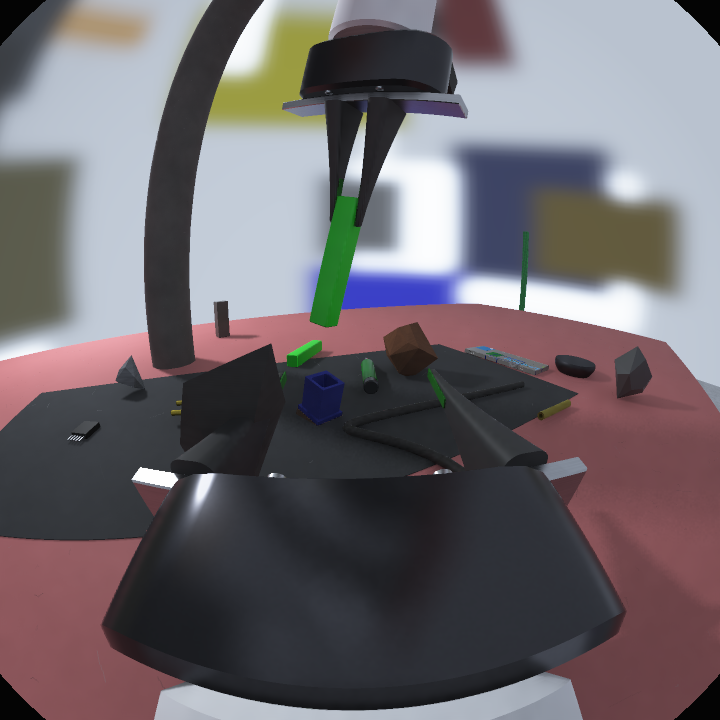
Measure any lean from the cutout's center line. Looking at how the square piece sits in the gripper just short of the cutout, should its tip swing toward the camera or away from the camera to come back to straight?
Its tip should swing 7° away from the camera.
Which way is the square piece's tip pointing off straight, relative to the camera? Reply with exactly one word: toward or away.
toward
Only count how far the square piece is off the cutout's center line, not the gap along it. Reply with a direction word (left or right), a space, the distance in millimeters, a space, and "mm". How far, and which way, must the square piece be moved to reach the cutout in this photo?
right 7.2 mm
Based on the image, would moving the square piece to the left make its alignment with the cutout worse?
Yes
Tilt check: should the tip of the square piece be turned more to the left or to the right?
right
